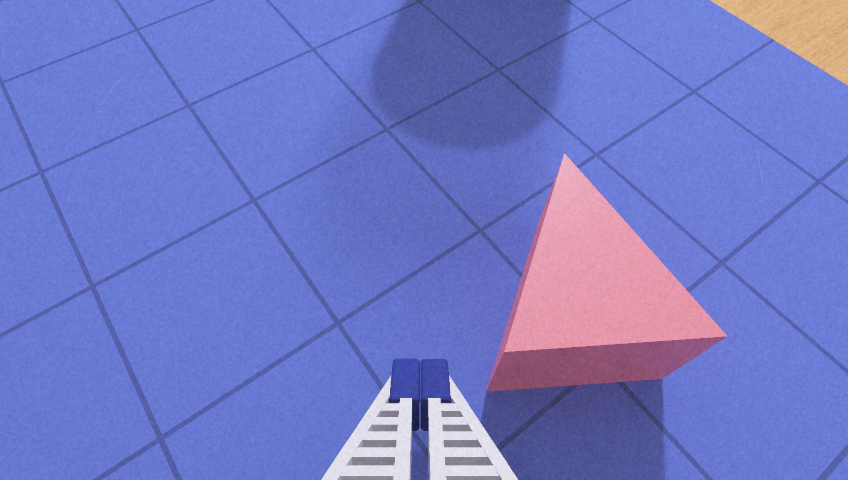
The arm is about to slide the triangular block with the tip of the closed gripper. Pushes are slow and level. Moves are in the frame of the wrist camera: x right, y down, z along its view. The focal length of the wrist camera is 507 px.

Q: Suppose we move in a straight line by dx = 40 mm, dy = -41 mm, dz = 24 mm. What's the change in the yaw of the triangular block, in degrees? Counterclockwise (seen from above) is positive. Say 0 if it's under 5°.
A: -28
